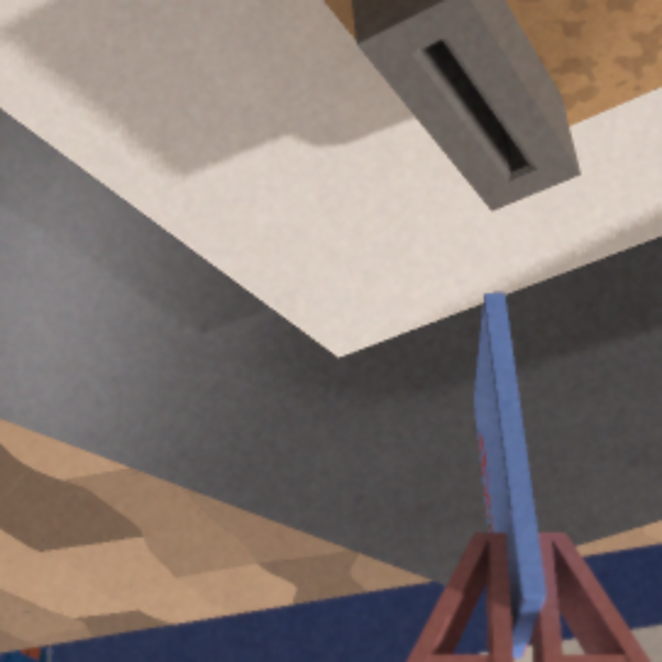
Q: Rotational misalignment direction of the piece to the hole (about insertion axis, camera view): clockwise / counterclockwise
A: clockwise
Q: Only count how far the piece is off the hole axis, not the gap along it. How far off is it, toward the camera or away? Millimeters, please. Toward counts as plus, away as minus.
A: -9.6 mm
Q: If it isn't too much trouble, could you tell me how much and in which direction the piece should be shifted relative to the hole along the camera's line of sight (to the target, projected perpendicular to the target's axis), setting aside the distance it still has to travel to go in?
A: 9.6 mm toward the camera
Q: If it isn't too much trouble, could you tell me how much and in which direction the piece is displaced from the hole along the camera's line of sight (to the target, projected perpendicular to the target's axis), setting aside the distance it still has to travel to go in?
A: 9.6 mm away from the camera
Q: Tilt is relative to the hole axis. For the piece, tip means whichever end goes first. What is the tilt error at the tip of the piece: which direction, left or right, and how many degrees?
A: Right, 2°
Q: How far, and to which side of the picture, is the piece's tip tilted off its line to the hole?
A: 2° to the right
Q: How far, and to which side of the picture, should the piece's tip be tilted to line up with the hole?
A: 2° to the left
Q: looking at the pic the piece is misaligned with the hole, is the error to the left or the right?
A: to the left
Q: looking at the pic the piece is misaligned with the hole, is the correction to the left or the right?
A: to the right
